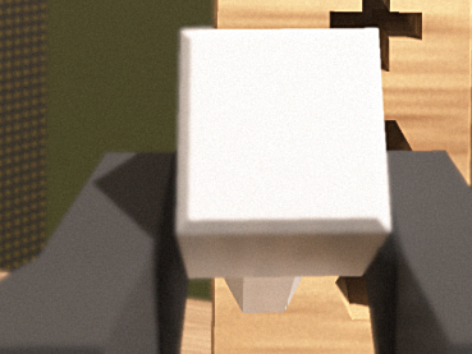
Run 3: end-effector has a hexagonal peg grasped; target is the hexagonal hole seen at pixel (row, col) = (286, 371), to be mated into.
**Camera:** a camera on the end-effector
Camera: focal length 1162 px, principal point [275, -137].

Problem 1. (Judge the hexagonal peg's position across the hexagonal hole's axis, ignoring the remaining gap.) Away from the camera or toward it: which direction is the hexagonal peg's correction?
Away from the camera.

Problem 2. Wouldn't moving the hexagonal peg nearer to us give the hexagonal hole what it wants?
No

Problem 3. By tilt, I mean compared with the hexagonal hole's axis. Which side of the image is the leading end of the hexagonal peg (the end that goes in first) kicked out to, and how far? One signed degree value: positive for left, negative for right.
5°

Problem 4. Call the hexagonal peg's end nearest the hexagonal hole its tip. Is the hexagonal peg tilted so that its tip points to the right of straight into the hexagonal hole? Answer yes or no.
no

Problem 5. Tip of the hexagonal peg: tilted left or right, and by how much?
Left by 5°

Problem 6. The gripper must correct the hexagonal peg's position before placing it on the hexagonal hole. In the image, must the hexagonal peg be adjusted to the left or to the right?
To the right

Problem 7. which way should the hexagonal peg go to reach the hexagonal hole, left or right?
right

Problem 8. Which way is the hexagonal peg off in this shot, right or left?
It's off to the left.

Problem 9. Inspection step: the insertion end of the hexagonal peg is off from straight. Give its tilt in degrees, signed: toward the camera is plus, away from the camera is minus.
-29°

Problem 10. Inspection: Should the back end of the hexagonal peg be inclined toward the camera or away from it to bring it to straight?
The back end should be inclined 29° away from the camera.
